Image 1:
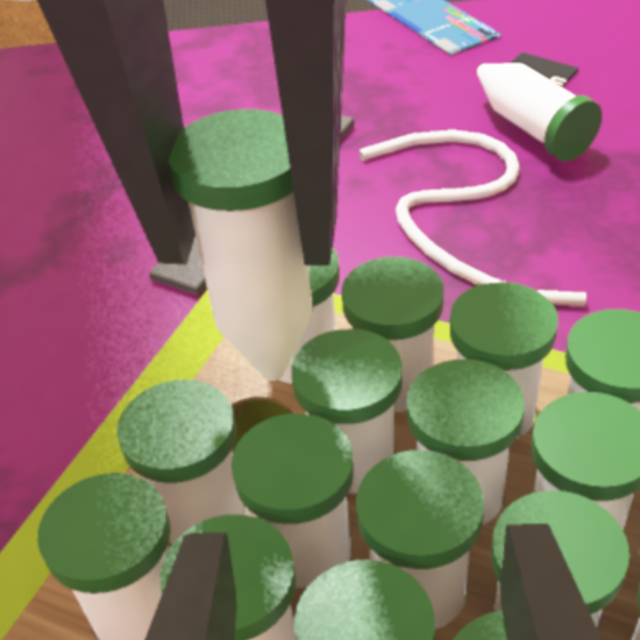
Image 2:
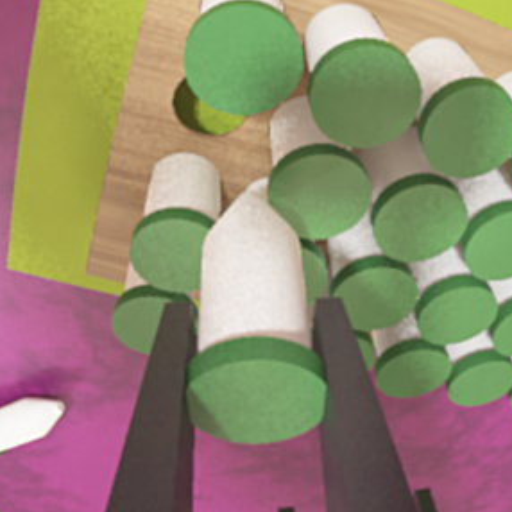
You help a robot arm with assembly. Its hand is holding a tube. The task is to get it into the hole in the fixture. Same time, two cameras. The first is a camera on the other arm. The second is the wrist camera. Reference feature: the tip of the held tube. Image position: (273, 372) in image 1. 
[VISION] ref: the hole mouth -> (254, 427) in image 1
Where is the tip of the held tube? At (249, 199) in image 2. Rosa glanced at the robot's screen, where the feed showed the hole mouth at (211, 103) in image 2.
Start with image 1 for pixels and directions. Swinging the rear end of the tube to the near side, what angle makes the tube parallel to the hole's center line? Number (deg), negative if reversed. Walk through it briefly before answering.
Tip at (273, 372)
50 mm back along its center line: (247, 211)
If it were straight, that would be at (247, 211)
The difference has a component of 0.0 px to the near side
At about 2.8 px/mm, that's 0.0 / 2.8 = 0.0 mm
Its rear end leans asin(0.0 / 50) = 0° that way
Final answer: 0
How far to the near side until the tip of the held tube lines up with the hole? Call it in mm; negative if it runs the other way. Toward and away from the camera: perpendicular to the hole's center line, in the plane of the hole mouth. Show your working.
Image 1: tip at (273, 372), hole at (254, 427)
Image 2: tip at (249, 199), hole at (211, 103)
Let g be the gap along the axis, d the offset away from image 1's camera, and s the offset to the right in image 1
s ≈ 7.6 mm
In image 1 it looks 12.8 mm out along the axis: 0.65 g + 0.76 d - 0.02 s = 12.8
In image 2 it looks 24.7 mm out along the axis: 0.46 g - 0.82 d - 0.34 s = 24.7
Solving: g = 35.5 mm, d = -13.3 mm
Final answer: -13.3
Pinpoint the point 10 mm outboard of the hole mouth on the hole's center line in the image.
(250, 404)
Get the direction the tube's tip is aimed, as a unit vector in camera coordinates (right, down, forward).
[0.05, 0.68, 0.73]
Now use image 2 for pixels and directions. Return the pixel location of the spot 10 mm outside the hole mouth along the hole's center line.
(210, 119)
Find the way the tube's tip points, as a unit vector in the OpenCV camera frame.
[-0.01, -0.59, 0.81]
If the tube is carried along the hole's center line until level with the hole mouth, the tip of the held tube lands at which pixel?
(247, 133)
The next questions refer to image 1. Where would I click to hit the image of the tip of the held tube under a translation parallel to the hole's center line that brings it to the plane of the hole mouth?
(287, 458)
